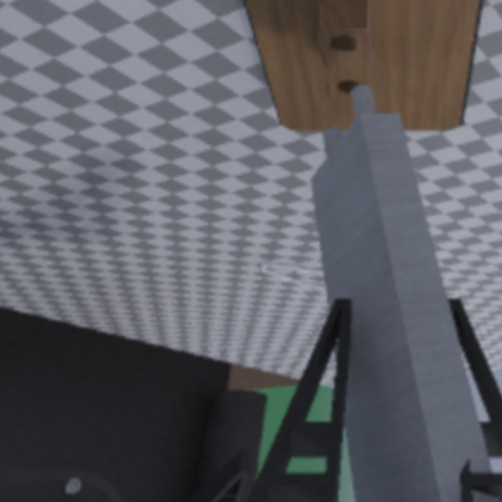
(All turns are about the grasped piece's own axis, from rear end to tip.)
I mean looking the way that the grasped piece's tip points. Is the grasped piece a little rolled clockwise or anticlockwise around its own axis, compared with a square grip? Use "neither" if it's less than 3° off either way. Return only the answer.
Clockwise
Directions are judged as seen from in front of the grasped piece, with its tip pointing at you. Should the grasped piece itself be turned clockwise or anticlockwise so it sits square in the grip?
Clockwise
